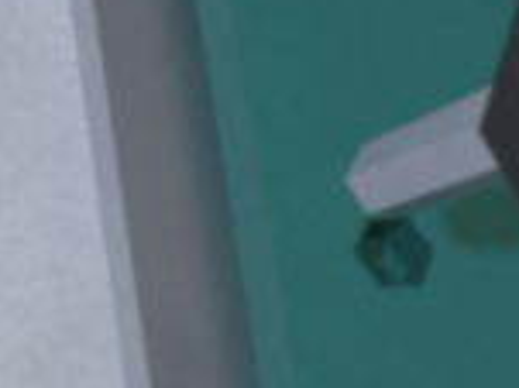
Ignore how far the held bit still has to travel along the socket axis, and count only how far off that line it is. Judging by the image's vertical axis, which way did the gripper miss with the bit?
Down
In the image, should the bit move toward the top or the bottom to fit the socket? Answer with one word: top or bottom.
top
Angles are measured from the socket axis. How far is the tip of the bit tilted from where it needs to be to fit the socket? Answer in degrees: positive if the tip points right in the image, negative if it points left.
+2°
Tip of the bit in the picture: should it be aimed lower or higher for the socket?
lower
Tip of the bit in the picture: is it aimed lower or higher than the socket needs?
higher
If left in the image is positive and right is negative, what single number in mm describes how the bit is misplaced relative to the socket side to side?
+9 mm
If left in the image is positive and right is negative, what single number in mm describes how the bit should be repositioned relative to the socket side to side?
-9 mm
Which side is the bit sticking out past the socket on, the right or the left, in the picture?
left
